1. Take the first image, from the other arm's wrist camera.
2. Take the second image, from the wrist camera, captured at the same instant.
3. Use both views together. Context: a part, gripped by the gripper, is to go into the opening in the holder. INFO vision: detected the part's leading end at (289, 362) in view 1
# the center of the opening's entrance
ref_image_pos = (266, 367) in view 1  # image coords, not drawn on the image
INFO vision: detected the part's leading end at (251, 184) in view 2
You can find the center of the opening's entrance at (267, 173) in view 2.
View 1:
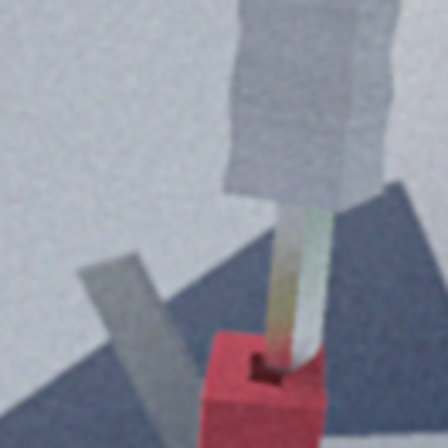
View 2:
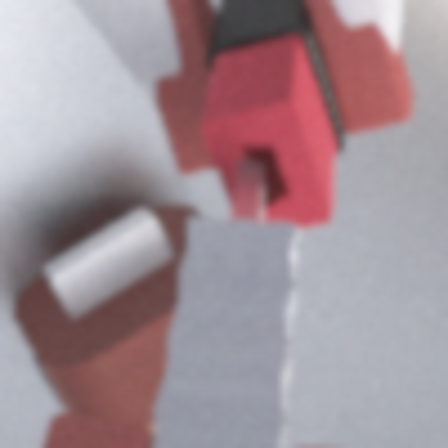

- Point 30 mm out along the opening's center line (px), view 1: (290, 86)
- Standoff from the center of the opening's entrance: 0.5 mm
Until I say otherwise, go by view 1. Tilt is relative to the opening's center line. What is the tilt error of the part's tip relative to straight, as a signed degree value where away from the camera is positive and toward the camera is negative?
-3.3°
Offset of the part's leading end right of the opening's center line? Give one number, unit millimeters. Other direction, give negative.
+2.4
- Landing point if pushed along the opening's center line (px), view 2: (251, 182)
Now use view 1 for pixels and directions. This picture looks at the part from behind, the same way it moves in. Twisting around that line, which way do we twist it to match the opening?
Counterclockwise.
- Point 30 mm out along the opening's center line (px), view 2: (249, 313)
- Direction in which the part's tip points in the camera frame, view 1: [-0.07, 0.96, 0.28]
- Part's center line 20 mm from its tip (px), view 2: (240, 282)
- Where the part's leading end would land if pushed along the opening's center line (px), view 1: (289, 366)
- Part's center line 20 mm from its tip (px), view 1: (307, 178)
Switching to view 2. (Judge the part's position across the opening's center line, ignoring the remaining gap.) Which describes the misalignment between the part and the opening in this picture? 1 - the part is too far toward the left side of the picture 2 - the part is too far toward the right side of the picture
1
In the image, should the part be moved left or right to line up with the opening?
Right
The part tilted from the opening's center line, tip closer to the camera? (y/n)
Yes
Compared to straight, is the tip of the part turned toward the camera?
Yes
